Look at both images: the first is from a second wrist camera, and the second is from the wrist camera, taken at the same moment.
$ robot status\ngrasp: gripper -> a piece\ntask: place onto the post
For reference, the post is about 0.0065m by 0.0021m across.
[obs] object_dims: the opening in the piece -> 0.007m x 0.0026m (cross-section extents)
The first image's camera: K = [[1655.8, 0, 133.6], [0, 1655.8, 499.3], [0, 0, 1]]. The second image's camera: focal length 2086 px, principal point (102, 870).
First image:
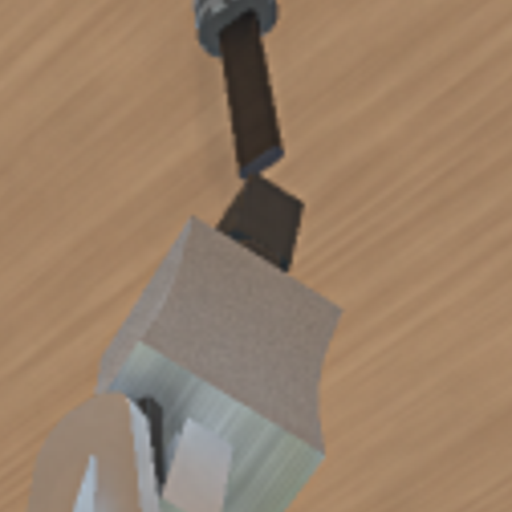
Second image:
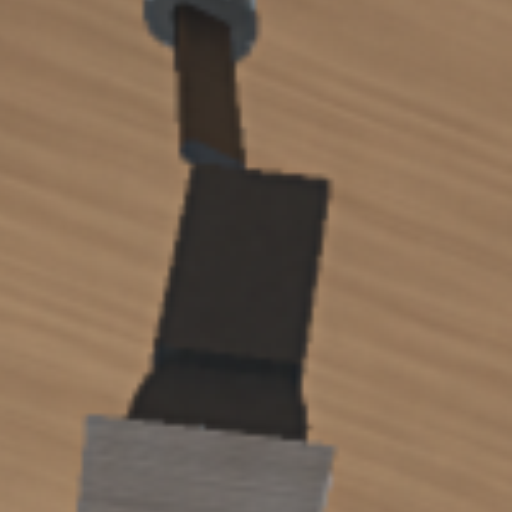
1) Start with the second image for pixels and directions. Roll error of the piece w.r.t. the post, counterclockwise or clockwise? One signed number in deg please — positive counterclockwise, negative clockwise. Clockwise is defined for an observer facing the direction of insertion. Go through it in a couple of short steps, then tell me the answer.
Across its leading end, its midline runs from (188, 196) to (327, 213)
Matched to the post, that would run from (195, 175) to (319, 233)
So it's rolled about 22° counterclockwise
=> 22

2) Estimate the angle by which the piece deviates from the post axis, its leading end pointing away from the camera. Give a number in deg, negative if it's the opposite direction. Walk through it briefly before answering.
Leading end at (257, 204)
30 mm back along its center line: (213, 452)
If it were straight, that would be at (277, 362)
The difference has a component of 90.3 px farther from the camera
At about 11.83 px/mm, that's 90.3 / 11.83 = 7.6 mm
Its rear end leans asin(7.6 / 30) = 15° that way, so its leading end points closer to the camera
=> -15

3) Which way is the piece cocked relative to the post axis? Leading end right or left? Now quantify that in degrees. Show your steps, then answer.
Leading end at (257, 204)
30 mm back along its center line: (213, 452)
If it were straight, that would be at (277, 362)
The difference has a component of 72.8 px left
At about 13.11 px/mm, that's 72.8 / 13.11 = 5.6 mm
Its rear end leans asin(5.6 / 30) = 11° that way, so its leading end points right
=> 11° right

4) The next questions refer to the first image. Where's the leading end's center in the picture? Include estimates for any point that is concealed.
(252, 226)

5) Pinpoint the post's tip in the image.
(261, 164)

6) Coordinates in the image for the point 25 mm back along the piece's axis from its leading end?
(231, 295)

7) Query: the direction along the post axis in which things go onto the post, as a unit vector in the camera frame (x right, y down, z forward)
[-0.03, -0.67, 0.75]

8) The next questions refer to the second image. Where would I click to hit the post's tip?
(213, 162)

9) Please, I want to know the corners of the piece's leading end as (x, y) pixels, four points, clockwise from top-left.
(191, 159), (332, 176), (322, 248), (186, 232)

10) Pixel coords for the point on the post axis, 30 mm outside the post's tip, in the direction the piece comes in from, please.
(225, 307)

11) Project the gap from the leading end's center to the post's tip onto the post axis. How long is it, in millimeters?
9.4 mm

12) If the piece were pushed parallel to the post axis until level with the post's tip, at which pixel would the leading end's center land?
(252, 163)

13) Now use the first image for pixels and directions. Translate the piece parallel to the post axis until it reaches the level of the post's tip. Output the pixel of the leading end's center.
(246, 186)

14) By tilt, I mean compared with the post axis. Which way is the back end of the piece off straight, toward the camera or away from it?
Toward the camera, by 17°.

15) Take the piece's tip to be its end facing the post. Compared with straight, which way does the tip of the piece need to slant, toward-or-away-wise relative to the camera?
Toward the camera
